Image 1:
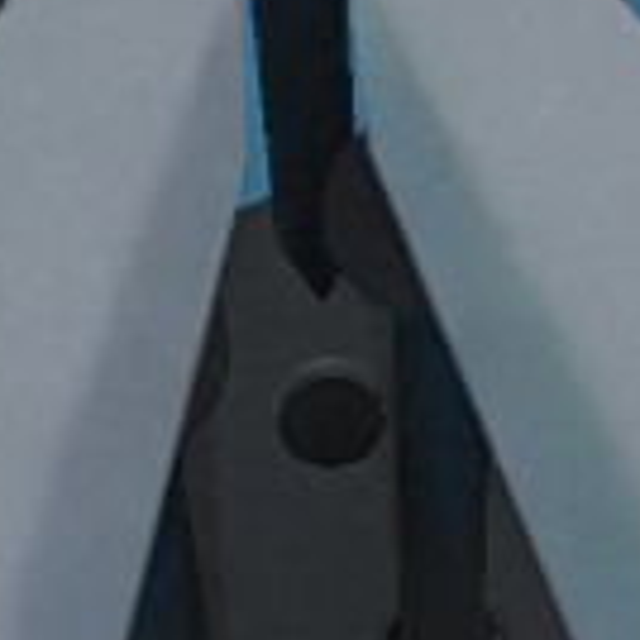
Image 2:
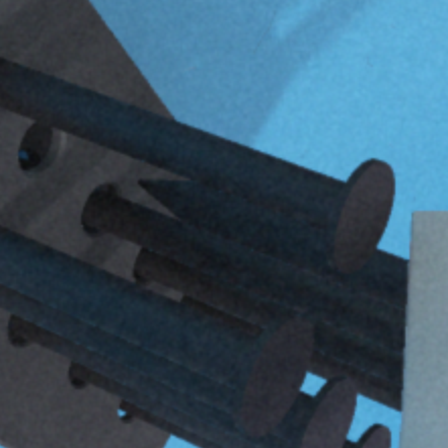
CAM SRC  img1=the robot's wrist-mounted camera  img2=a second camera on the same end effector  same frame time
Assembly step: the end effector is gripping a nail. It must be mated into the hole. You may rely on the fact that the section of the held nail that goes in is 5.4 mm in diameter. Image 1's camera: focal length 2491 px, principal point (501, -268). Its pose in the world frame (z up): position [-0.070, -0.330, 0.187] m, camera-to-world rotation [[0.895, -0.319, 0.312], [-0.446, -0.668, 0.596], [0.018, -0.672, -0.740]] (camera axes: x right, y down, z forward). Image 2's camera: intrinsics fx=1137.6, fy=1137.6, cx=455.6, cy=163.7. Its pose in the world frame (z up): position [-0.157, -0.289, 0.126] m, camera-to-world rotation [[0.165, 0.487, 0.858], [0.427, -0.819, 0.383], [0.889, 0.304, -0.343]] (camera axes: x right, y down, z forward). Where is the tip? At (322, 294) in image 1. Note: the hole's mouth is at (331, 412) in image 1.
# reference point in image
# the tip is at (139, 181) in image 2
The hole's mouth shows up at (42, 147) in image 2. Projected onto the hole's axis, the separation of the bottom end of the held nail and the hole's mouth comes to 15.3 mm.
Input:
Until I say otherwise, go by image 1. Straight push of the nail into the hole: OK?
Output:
Yes. It's lined up and straight, so push it straight in.
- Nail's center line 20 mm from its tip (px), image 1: (309, 122)
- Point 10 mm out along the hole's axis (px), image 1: (326, 341)
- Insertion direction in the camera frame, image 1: [-0.02, 0.67, 0.74]
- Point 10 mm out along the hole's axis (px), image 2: (103, 171)
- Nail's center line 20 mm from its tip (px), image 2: (274, 233)
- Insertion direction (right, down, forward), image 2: [-0.89, -0.30, 0.34]
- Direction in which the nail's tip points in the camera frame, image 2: [-0.89, -0.30, 0.35]
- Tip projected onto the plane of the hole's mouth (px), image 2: (45, 145)
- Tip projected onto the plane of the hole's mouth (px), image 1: (330, 406)

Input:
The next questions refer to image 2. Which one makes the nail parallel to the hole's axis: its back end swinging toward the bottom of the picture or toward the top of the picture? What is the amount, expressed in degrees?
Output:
0.2° down
